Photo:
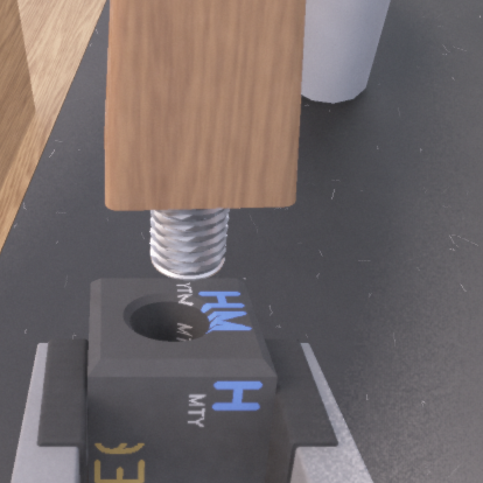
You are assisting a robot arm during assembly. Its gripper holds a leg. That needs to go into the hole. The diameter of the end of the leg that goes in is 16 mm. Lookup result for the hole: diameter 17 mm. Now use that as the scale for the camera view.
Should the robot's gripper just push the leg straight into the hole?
No. Tilt the leg's tail end 11° away from the camera, pivoting on its tip. Move the leg 3.0 mm left and 5.2 mm towards the camera. Then push it straight in.
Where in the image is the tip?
[187, 259]
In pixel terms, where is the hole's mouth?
[170, 315]
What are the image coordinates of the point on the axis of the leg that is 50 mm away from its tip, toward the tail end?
[198, 27]
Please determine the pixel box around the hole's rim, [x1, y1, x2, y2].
[130, 296, 210, 337]
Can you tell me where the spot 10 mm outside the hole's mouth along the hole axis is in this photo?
[171, 274]
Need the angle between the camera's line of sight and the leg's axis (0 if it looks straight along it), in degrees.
53°
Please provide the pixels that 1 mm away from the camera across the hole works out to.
2.4
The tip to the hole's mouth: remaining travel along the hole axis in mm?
11.0 mm
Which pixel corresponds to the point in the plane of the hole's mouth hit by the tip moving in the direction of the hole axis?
[184, 304]
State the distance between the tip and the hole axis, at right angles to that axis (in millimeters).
6.0 mm
